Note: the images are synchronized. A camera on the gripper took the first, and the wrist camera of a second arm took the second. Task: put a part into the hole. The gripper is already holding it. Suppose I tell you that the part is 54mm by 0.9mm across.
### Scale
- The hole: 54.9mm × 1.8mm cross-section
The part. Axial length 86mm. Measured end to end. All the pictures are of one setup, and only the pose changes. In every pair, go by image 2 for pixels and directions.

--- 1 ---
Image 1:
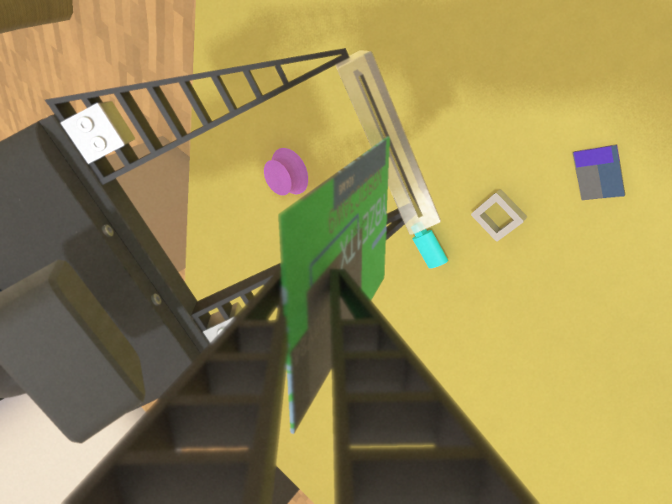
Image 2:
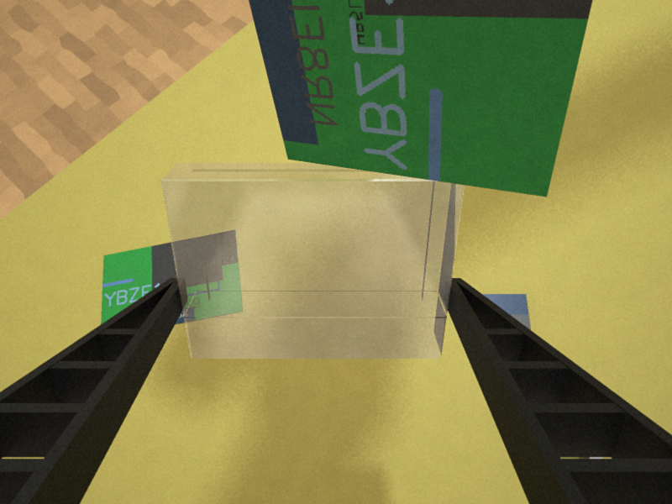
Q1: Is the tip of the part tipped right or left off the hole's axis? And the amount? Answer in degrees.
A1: Right, 7°
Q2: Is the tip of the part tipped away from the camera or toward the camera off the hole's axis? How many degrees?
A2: Away, 19°
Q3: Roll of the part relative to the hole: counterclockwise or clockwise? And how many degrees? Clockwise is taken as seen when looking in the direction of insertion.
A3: Clockwise, 25°
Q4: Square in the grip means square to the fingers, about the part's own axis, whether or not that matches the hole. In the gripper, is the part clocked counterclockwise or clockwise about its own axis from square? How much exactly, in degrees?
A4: 0°
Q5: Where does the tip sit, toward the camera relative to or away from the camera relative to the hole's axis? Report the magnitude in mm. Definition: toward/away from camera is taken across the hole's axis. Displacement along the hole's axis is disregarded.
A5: Toward, 10 mm
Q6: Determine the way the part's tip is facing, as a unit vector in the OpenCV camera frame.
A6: [0.14, 0.69, 0.71]
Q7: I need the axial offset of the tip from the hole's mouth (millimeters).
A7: 2 mm

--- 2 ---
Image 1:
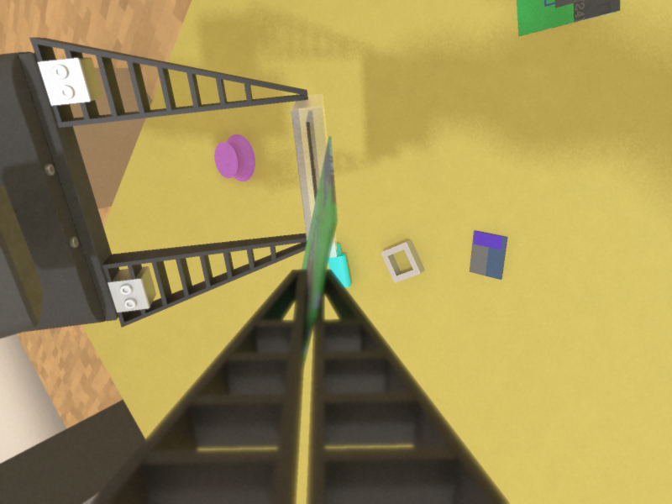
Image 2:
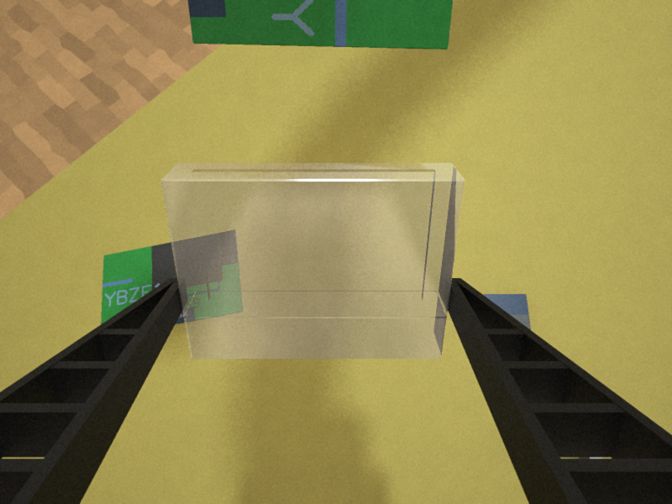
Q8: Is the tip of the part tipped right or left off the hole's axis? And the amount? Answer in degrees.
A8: 0°
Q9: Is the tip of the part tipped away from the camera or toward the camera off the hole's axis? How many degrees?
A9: 0°
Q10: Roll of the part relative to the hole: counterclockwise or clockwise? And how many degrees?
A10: Clockwise, 17°
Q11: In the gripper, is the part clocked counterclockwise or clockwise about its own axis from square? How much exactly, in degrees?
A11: Clockwise, 12°
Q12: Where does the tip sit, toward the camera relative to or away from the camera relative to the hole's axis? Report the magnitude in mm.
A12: 0 mm
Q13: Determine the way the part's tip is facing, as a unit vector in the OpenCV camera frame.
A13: [0.00, 0.89, 0.45]
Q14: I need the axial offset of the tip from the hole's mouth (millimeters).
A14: 26 mm

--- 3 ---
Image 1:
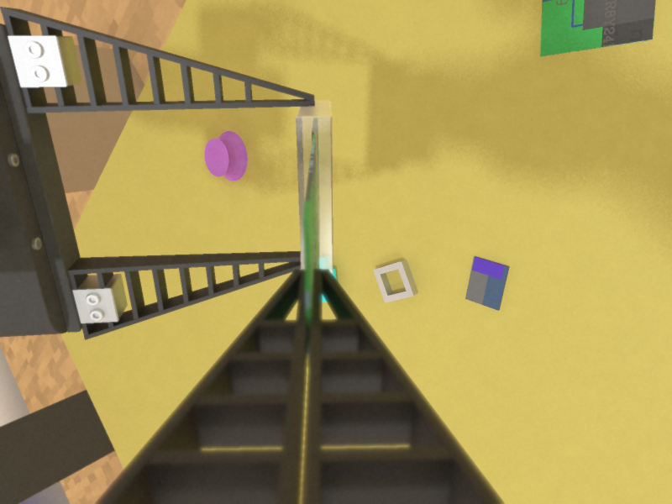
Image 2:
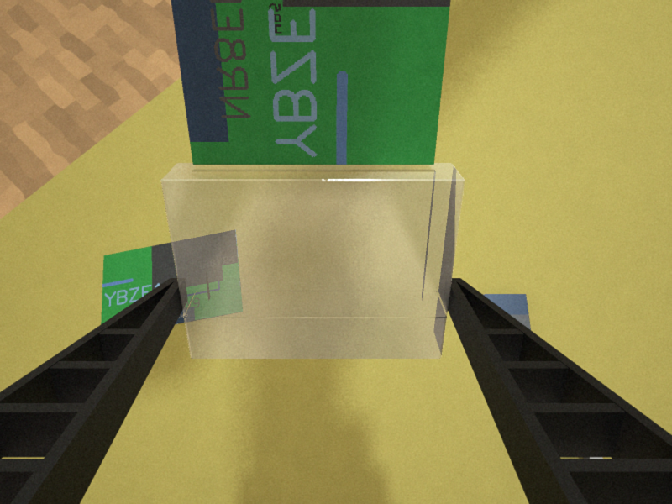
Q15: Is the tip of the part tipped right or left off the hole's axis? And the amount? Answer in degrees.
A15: 0°
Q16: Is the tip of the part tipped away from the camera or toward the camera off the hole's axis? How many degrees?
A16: 0°
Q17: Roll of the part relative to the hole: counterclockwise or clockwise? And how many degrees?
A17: 0°
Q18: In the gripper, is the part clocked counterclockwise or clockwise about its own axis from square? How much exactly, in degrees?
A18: 0°
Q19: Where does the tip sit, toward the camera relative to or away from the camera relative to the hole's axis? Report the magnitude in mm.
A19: 0 mm
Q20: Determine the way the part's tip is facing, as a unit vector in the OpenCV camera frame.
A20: [0.00, 0.89, 0.45]
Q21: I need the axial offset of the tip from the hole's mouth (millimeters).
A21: 1 mm

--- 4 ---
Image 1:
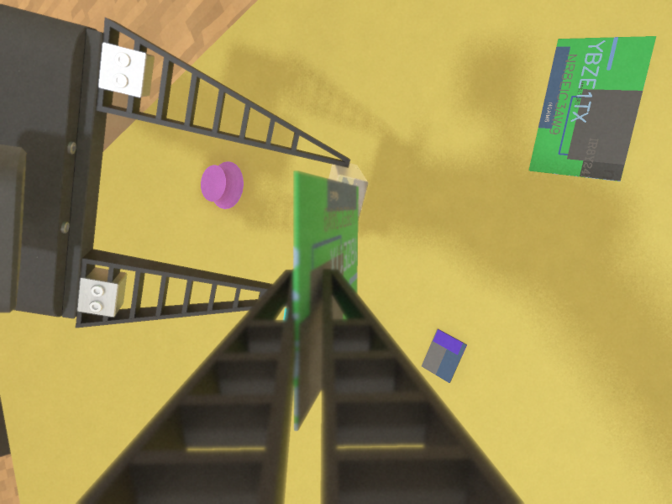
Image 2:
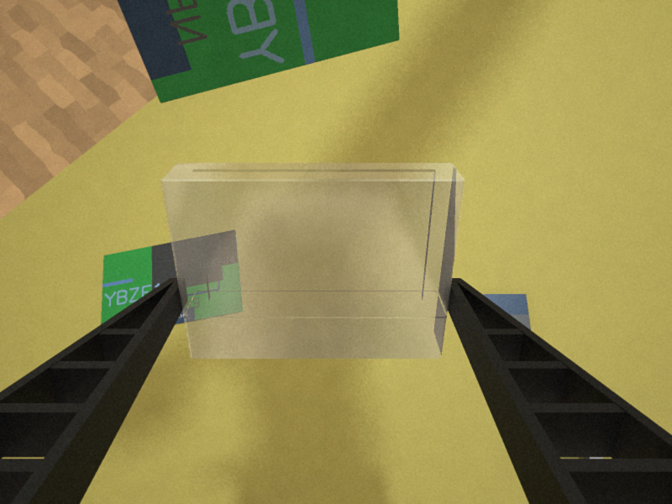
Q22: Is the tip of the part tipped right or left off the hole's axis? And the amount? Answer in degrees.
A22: Right, 10°
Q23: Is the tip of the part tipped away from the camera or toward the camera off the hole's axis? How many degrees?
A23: Away, 16°
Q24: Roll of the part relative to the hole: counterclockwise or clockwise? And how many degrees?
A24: Counterclockwise, 14°
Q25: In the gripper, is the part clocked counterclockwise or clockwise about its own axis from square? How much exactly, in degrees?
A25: Clockwise, 1°
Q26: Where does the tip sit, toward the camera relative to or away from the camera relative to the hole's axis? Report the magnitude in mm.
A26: Away, 7 mm
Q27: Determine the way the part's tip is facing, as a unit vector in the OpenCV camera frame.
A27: [0.15, 0.72, 0.68]
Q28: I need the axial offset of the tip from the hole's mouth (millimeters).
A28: 21 mm

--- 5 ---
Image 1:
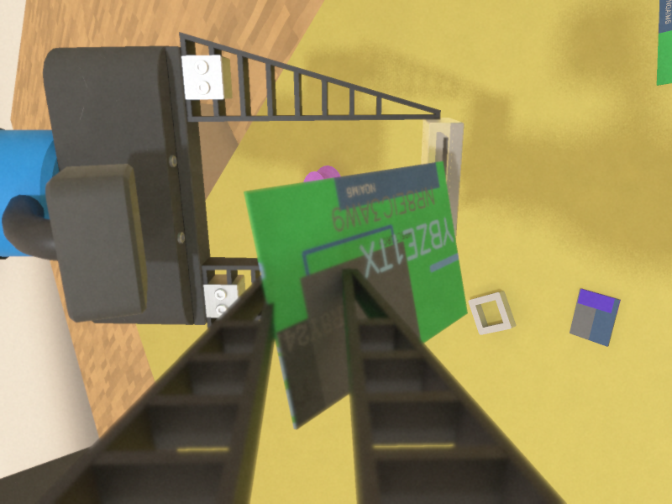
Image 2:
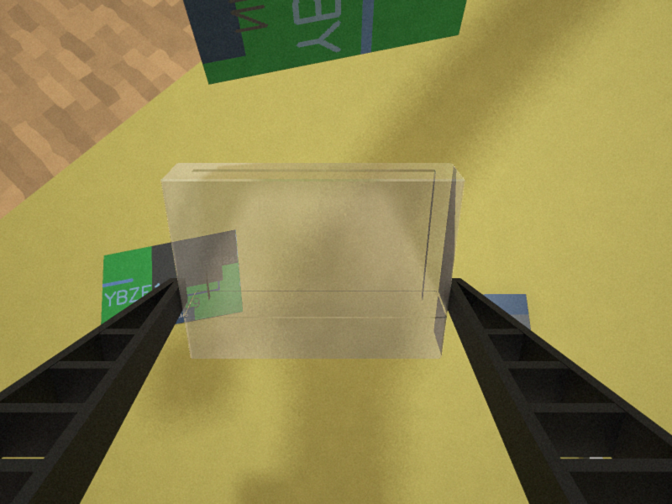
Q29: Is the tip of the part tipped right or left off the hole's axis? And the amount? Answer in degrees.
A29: Right, 2°
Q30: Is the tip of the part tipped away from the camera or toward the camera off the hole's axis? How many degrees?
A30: Away, 33°
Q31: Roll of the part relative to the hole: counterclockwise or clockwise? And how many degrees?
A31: Counterclockwise, 15°
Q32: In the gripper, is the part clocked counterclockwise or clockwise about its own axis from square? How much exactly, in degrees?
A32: Counterclockwise, 14°
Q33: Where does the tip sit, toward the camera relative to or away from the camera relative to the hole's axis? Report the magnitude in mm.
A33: Away, 3 mm
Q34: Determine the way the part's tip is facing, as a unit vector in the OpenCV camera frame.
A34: [0.02, 0.50, 0.87]
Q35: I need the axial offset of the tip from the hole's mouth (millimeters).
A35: 23 mm

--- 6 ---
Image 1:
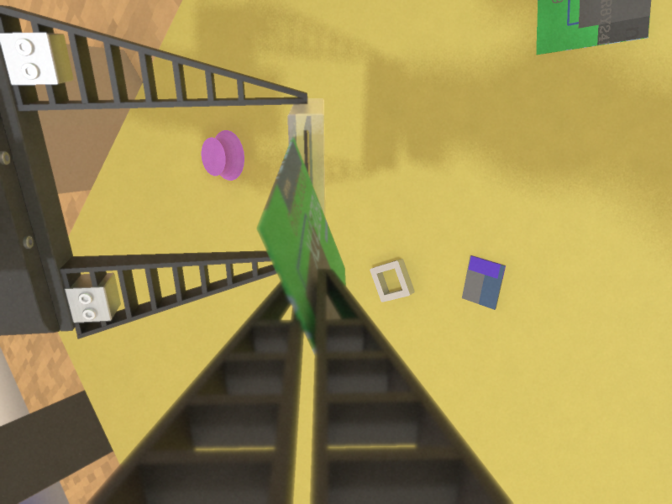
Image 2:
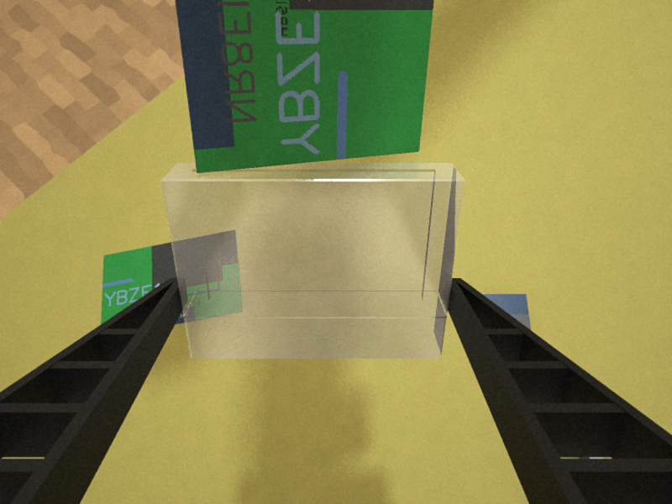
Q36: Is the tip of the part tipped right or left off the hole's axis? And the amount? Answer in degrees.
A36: Left, 1°
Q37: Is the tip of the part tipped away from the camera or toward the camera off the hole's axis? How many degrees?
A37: Away, 1°
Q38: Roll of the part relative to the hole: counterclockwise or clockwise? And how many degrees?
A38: Counterclockwise, 20°
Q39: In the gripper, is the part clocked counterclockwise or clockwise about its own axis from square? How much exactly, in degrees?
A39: Counterclockwise, 20°
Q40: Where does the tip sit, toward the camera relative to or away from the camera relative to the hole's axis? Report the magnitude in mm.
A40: Away, 4 mm
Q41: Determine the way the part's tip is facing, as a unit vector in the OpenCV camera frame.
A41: [-0.01, 0.88, 0.47]
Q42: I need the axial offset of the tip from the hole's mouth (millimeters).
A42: 1 mm
